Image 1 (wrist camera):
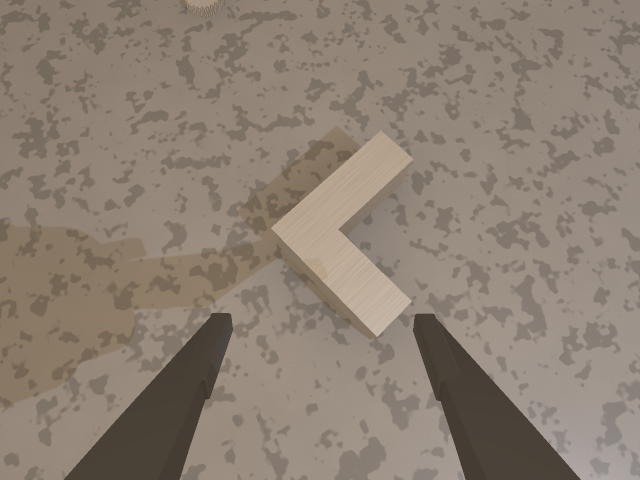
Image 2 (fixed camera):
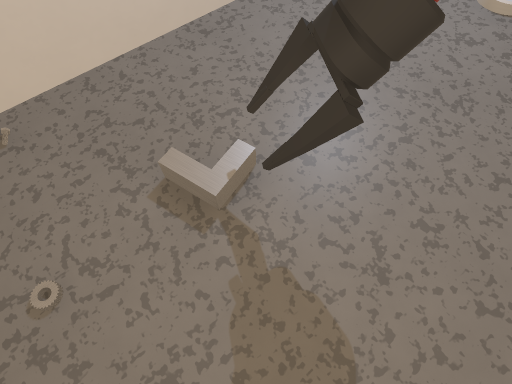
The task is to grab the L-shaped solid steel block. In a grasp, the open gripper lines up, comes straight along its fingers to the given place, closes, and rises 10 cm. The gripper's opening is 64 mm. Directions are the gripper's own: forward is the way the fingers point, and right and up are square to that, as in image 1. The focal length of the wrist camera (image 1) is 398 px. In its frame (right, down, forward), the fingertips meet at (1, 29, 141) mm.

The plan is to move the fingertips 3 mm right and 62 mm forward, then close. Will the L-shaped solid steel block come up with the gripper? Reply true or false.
false

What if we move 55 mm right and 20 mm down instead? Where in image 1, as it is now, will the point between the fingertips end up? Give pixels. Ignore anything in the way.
(470, 367)

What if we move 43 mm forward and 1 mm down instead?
(322, 267)

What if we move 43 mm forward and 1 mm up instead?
(322, 264)

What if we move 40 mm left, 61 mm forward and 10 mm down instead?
(243, 265)

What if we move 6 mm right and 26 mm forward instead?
(336, 285)

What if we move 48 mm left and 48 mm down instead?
(203, 420)

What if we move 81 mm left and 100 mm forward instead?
(184, 220)

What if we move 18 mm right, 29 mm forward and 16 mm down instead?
(364, 313)
